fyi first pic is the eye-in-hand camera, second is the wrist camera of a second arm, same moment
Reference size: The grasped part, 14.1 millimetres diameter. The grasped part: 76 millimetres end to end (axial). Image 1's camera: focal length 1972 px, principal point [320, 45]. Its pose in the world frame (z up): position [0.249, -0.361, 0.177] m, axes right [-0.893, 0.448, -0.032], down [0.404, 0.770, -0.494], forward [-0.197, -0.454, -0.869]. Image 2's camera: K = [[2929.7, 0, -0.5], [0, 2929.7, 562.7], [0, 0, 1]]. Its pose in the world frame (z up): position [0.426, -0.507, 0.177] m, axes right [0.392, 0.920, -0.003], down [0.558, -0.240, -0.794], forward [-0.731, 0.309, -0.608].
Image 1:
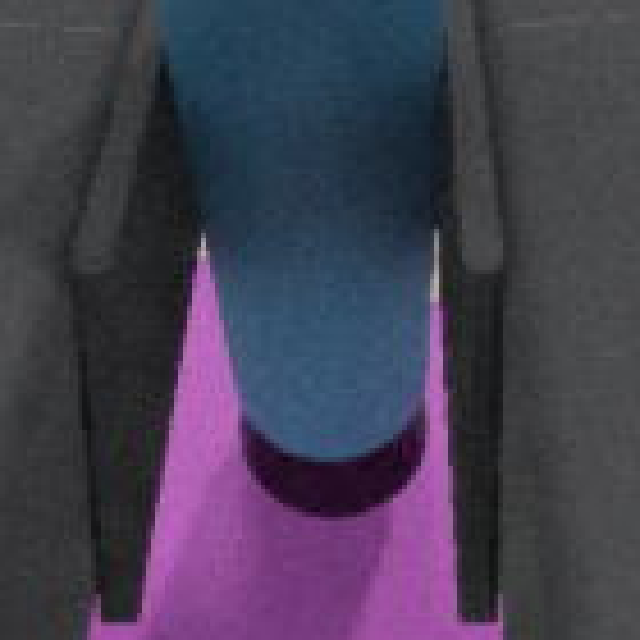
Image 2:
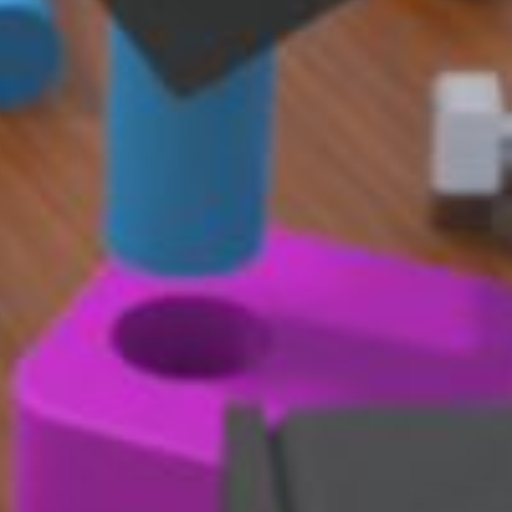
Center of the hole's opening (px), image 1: [333, 424]
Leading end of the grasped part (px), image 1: [330, 364]
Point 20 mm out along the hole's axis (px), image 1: [325, 326]
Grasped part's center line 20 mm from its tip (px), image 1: [321, 250]
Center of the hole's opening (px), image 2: [190, 336]
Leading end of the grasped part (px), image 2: [183, 237]
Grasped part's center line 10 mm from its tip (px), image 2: [187, 136]
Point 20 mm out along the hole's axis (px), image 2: [198, 139]
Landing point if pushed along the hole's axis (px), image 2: [179, 336]
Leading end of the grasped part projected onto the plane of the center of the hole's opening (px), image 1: [334, 411]
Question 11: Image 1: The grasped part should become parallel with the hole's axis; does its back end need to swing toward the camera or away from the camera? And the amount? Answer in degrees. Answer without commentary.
0.0°
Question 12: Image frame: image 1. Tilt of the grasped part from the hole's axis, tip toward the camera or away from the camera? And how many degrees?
0.0°
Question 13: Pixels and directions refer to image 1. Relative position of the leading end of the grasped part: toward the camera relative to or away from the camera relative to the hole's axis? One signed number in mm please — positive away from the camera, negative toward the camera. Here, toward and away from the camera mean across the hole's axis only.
1.0
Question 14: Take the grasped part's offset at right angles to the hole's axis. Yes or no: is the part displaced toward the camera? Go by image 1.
No
